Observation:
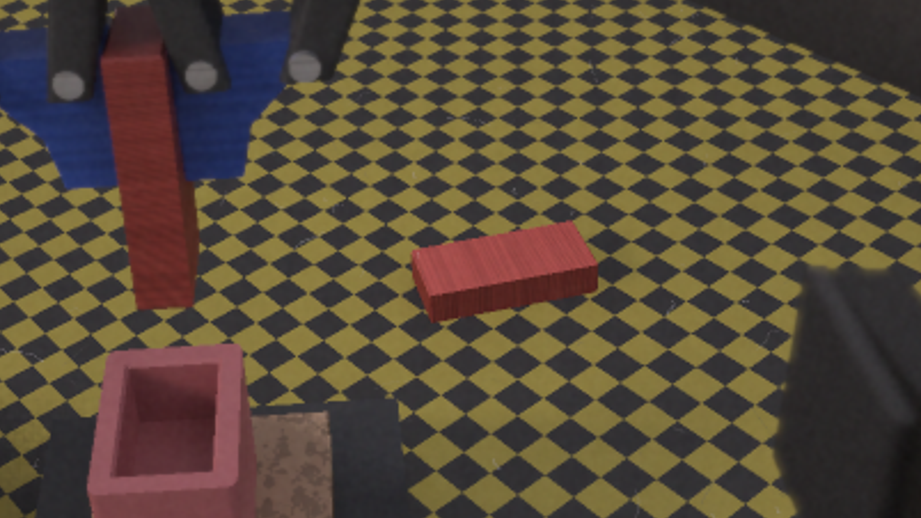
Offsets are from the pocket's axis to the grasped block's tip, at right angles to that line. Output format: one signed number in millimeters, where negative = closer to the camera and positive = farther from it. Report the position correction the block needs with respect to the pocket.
1.4
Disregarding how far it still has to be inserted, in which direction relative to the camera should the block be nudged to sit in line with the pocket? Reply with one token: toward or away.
away
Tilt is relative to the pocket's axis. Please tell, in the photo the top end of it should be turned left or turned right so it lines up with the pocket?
left
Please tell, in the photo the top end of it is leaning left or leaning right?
right
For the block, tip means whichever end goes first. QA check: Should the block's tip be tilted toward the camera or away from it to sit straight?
The tip should be tilted 5° away from the camera.
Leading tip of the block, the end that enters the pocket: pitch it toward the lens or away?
Away
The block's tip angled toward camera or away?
toward
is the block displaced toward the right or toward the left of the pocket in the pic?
toward the right
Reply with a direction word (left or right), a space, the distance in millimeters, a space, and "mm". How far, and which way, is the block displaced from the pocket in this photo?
right 4.2 mm
